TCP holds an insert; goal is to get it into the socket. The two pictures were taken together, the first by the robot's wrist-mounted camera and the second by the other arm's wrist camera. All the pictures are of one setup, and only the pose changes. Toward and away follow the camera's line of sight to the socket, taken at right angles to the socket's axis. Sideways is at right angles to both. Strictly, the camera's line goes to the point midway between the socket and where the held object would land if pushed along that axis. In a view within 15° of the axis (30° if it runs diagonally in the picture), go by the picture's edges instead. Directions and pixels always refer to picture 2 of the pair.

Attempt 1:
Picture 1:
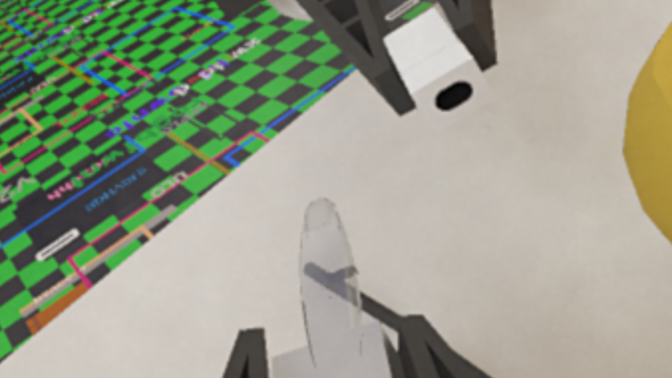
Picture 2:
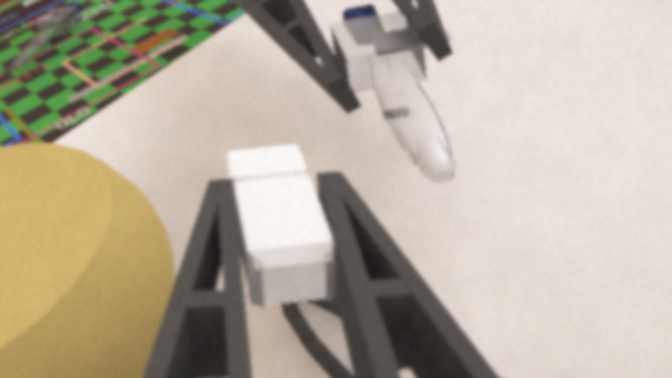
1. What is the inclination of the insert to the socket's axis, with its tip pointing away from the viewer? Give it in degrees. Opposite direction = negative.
0
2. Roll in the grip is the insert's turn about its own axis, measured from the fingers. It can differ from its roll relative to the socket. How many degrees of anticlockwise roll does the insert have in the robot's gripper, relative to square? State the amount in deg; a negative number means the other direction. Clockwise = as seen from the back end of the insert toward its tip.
+22
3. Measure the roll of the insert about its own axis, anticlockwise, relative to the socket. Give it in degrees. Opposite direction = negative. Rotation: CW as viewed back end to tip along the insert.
-7
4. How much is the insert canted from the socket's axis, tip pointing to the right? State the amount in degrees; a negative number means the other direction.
-4
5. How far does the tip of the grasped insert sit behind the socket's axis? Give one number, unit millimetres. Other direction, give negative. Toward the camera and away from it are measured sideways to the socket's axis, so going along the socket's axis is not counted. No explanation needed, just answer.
+14.7
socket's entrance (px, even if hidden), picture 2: (263, 173)

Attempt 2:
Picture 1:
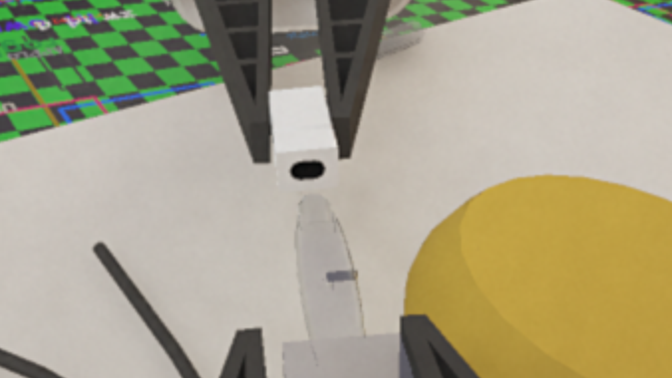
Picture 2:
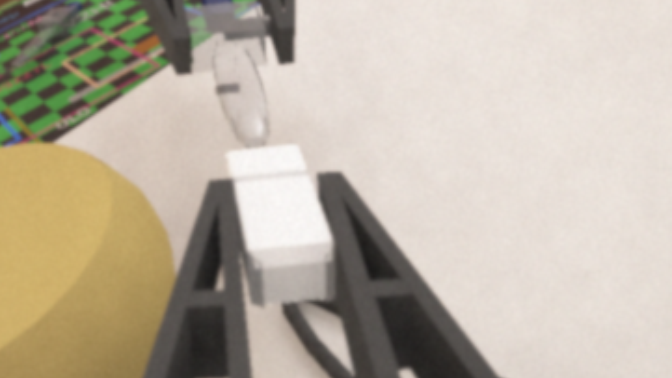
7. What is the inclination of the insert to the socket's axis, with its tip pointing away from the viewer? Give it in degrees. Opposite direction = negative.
0
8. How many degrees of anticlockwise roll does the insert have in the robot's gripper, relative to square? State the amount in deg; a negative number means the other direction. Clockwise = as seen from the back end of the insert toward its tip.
0
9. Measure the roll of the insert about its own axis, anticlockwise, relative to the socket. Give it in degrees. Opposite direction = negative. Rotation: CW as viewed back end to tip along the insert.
0
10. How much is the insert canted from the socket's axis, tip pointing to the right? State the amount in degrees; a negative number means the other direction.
0
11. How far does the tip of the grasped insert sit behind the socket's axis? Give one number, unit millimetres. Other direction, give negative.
0.0
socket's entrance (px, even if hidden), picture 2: (263, 173)
